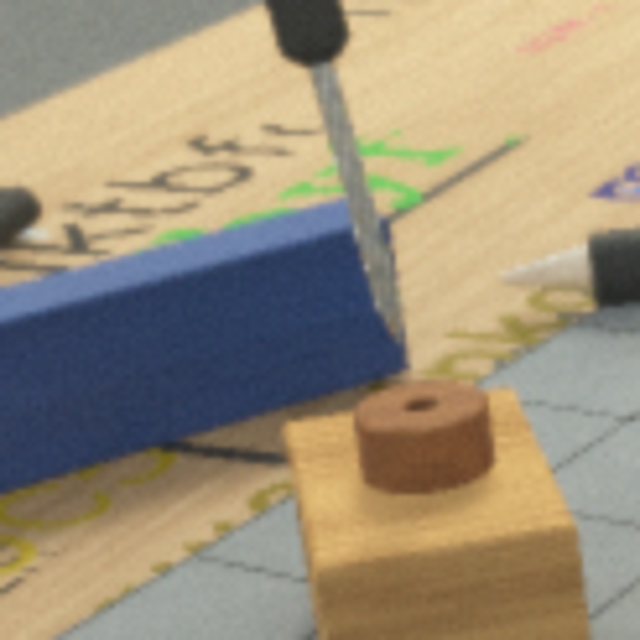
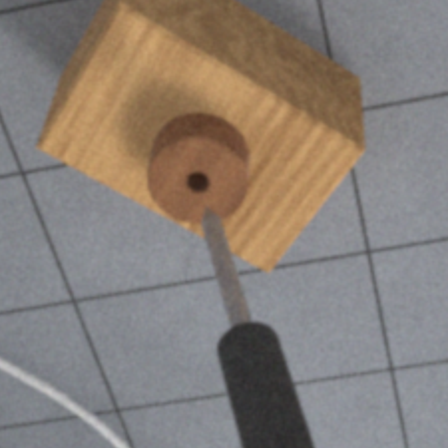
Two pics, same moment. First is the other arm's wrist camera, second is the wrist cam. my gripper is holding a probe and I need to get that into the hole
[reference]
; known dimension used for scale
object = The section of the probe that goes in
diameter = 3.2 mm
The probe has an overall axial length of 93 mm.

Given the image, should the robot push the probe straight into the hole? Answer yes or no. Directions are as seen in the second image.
No. Tilt the probe's rear end 12 deg to the left and 2 deg further from the camera, pivoting on its tip. Shift the probe 2.0 mm to the left. Then slide it straight in.
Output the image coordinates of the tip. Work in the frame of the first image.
(400, 342)
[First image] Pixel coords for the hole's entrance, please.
(420, 404)
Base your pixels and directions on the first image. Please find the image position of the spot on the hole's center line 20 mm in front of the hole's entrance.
(398, 246)
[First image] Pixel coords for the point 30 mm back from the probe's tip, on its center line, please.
(330, 98)
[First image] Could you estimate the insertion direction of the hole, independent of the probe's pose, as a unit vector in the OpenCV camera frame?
[0.08, 0.92, 0.38]
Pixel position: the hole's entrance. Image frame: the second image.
(197, 182)
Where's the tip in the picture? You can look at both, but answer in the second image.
(206, 207)
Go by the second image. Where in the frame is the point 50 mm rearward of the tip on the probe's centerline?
(268, 414)
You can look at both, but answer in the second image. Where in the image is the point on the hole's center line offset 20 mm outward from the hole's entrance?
(187, 252)
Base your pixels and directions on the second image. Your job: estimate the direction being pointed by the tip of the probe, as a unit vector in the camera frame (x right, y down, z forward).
[-0.19, -0.64, 0.75]
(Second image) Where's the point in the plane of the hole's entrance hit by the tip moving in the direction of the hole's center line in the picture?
(209, 182)
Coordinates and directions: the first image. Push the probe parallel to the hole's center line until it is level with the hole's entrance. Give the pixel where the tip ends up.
(408, 401)
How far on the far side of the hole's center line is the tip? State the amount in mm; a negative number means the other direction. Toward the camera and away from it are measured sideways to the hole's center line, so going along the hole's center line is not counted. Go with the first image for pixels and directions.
+1.5
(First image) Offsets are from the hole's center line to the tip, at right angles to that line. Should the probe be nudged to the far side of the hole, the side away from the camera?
No
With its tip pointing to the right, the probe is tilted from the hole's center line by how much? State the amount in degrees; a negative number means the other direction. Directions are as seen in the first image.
+8
